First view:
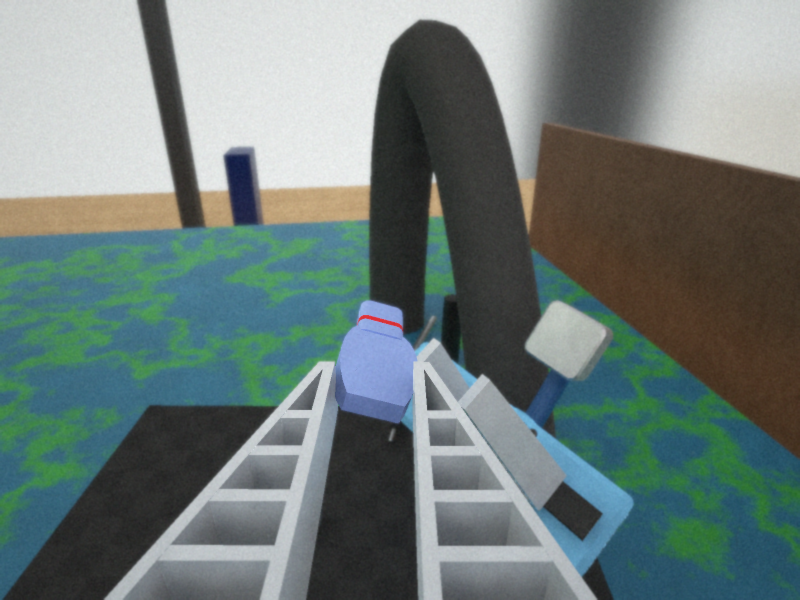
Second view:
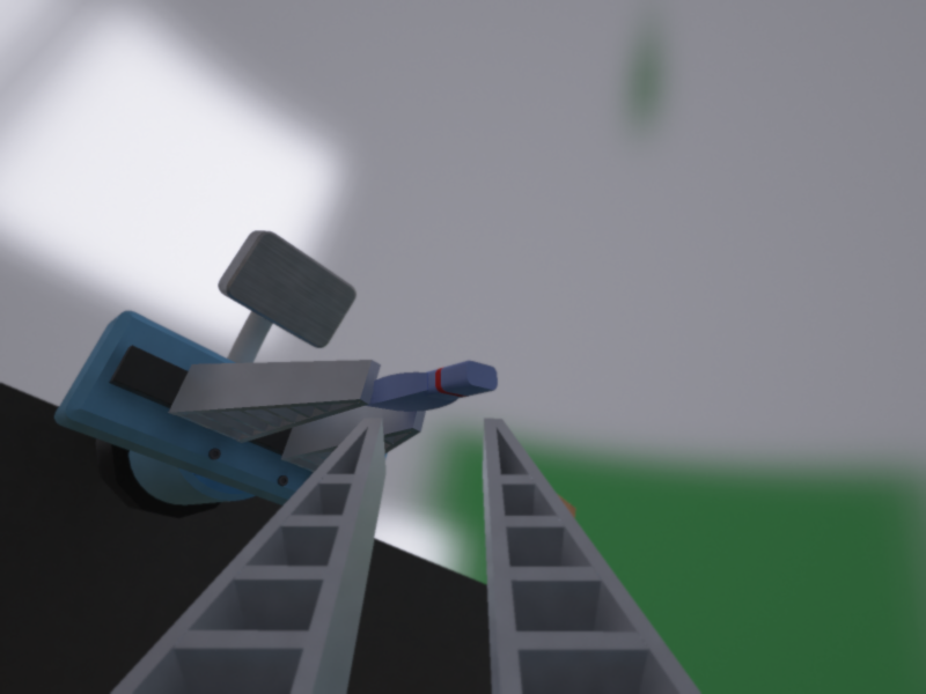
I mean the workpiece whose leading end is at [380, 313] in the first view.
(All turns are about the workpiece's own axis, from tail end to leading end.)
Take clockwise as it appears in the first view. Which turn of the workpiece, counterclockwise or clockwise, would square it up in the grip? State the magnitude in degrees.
Counterclockwise, 17°
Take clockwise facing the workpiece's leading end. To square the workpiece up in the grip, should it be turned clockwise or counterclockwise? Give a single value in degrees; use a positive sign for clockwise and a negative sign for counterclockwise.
17
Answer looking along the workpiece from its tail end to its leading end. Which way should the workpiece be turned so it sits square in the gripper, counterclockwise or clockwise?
Counterclockwise
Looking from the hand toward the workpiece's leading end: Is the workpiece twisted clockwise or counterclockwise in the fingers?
Clockwise
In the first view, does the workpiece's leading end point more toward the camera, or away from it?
Away
